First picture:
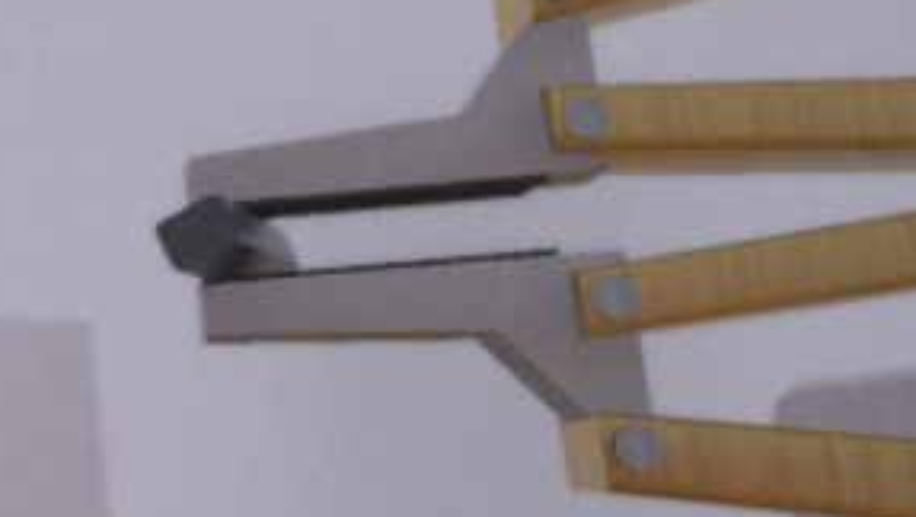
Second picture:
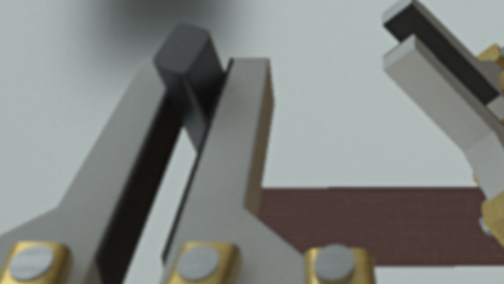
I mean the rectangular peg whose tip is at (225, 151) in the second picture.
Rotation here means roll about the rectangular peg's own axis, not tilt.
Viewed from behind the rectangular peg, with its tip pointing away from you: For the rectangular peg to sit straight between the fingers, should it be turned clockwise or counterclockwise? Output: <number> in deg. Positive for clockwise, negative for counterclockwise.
-20
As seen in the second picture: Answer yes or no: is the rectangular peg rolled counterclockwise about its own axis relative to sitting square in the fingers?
no
